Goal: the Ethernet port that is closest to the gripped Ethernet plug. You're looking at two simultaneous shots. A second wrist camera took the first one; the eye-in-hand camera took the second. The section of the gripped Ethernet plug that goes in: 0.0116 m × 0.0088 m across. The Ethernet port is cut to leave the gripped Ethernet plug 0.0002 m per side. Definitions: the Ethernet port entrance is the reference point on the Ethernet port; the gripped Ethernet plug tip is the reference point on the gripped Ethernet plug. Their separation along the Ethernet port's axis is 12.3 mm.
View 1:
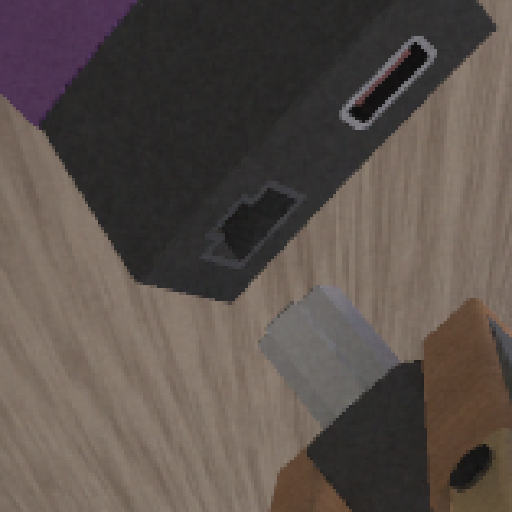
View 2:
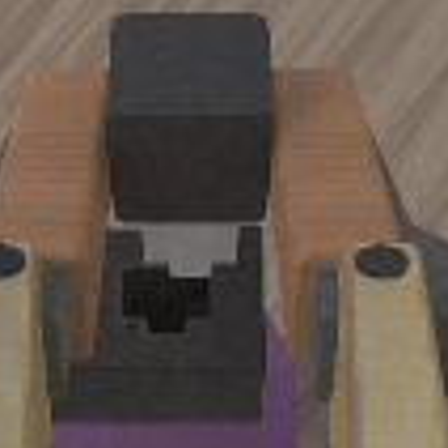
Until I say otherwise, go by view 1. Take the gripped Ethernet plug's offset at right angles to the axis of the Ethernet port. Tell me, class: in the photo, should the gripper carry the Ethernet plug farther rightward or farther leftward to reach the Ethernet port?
It should carry it farther rightward.

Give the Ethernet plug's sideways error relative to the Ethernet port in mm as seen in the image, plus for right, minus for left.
-2 mm

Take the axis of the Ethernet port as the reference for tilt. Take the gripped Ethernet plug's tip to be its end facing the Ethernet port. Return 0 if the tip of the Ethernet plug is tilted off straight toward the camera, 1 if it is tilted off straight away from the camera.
0

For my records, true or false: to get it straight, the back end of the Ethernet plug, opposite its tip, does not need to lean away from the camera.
True

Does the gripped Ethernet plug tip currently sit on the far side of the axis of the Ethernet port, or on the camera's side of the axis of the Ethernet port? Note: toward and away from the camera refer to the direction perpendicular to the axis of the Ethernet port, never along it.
Far side

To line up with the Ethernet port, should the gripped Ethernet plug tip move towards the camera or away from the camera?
Towards
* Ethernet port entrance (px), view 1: (253, 226)
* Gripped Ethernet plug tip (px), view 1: (297, 314)
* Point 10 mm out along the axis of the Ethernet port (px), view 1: (294, 278)
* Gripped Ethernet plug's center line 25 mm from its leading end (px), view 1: (417, 462)
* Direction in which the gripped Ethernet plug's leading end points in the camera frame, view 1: [-0.63, -0.76, 0.18]
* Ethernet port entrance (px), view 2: (165, 293)
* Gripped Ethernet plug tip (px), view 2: (190, 239)
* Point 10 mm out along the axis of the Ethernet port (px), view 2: (161, 269)
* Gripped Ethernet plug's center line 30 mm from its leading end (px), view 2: (190, 96)
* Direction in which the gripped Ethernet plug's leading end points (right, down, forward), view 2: [0.00, 0.59, 0.81]
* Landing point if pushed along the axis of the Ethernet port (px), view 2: (192, 270)
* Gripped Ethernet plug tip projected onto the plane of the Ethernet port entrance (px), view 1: (249, 250)
